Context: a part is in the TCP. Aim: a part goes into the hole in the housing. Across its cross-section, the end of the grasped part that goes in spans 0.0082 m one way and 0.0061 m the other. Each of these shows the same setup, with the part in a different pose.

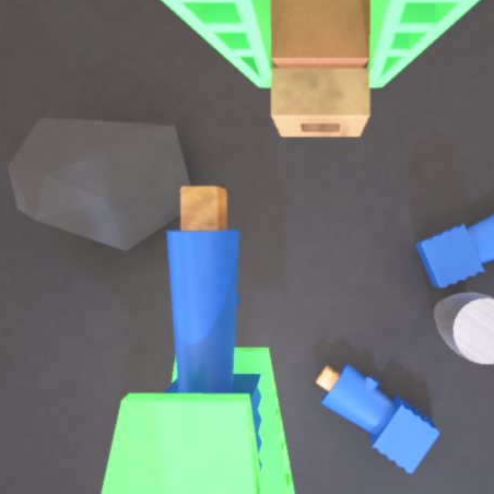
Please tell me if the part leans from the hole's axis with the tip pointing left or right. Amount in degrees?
0.2 degrees left
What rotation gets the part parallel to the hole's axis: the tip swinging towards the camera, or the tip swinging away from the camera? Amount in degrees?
0.1 degrees towards
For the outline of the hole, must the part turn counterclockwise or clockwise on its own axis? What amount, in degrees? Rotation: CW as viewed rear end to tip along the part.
0.1 degrees clockwise
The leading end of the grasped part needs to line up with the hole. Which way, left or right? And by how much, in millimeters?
20.3 mm right
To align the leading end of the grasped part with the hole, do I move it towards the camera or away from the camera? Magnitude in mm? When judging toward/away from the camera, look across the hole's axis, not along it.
6.0 mm away

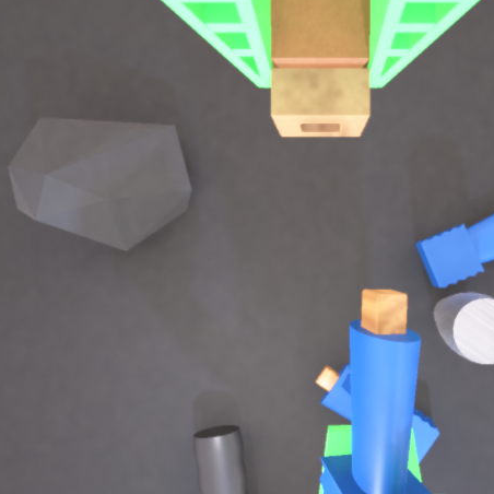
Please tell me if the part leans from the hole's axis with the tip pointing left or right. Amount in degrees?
2.0 degrees right
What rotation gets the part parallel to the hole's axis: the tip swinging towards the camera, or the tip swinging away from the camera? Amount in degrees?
2.5 degrees towards
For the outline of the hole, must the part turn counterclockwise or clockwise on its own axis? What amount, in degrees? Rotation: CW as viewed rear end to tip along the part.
15.2 degrees counterclockwise
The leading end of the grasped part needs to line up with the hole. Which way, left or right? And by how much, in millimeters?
11.9 mm left

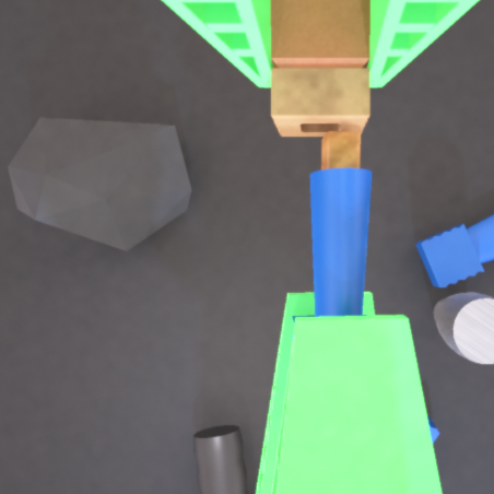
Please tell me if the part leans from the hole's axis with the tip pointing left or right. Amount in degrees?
0.7 degrees right
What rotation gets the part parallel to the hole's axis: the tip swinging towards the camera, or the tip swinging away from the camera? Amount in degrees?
0.3 degrees towards
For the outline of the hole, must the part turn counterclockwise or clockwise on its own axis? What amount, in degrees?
6.8 degrees counterclockwise
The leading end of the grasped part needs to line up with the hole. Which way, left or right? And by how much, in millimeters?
3.7 mm left
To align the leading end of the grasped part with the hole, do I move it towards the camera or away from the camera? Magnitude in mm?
0.8 mm away

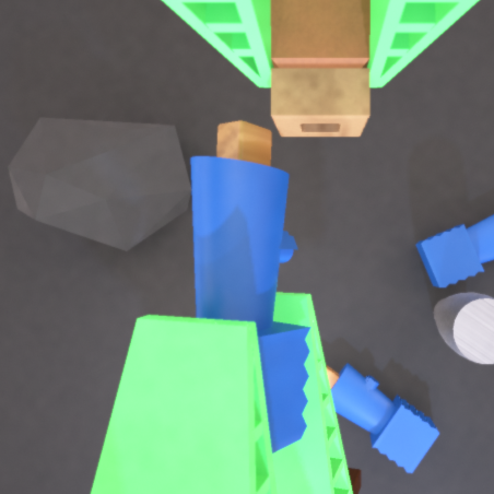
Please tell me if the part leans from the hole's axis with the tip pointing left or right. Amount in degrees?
2.5 degrees right
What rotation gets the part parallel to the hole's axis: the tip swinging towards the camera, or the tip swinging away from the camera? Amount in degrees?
3.4 degrees towards
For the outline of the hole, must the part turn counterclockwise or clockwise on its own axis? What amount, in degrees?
34.5 degrees clockwise
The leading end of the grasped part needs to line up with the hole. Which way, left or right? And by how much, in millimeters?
13.5 mm right
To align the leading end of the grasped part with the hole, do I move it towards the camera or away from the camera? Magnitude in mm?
3.0 mm away

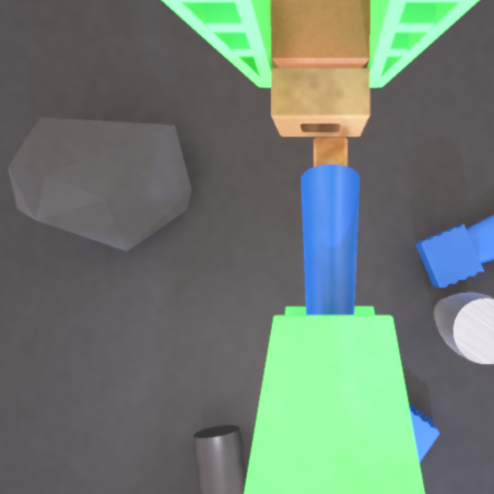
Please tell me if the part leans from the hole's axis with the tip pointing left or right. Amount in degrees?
0.1 degrees right
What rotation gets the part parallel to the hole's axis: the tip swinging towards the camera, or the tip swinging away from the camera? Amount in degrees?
9.8 degrees towards
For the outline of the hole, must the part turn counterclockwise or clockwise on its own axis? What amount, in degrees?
0.0 degrees
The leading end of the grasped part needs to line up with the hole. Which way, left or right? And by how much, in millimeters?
1.8 mm left
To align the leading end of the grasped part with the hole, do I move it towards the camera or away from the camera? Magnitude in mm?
1.4 mm towards

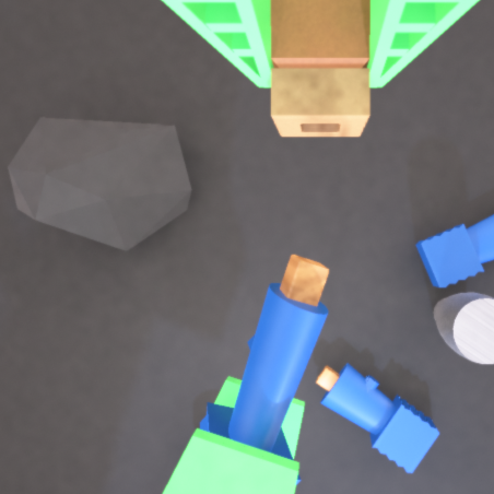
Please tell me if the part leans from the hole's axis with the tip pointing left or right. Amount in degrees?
19.0 degrees right
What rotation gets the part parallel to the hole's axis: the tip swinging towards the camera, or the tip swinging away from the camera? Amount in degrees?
0.4 degrees towards
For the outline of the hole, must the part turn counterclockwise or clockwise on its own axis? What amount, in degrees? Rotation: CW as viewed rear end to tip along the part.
15.7 degrees counterclockwise
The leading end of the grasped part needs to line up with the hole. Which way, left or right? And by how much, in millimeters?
1.9 mm right
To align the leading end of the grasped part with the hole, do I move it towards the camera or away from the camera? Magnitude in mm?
0.2 mm towards

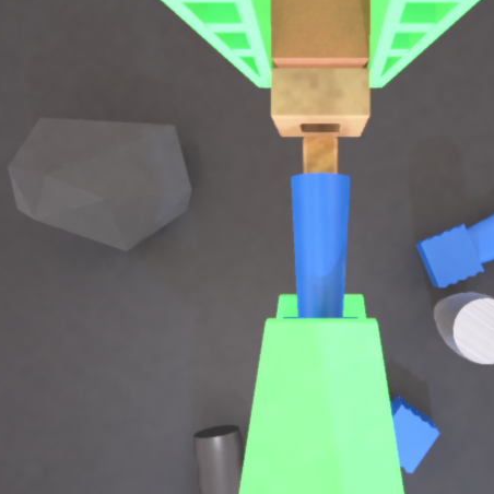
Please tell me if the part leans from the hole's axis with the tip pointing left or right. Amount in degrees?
0.0 degrees
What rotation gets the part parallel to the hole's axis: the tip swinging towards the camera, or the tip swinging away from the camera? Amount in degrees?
0.0 degrees
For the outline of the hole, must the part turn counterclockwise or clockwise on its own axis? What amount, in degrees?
0.0 degrees
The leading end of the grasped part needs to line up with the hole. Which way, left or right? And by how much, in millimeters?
0.0 mm
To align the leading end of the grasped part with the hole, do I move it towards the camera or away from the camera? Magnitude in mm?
0.0 mm

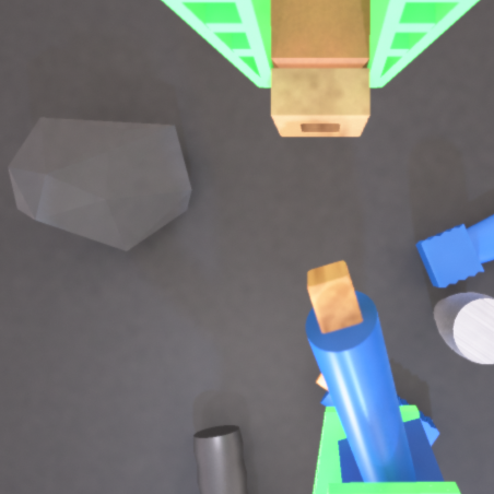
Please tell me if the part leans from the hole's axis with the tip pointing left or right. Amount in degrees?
16.6 degrees left
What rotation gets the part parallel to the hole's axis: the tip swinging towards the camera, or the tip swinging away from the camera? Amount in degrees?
11.7 degrees away
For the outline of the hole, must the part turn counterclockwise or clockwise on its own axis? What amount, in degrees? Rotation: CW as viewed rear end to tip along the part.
0.0 degrees
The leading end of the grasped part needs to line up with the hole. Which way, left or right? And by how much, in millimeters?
1.0 mm left
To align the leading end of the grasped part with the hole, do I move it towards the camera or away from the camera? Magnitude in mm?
20.2 mm away
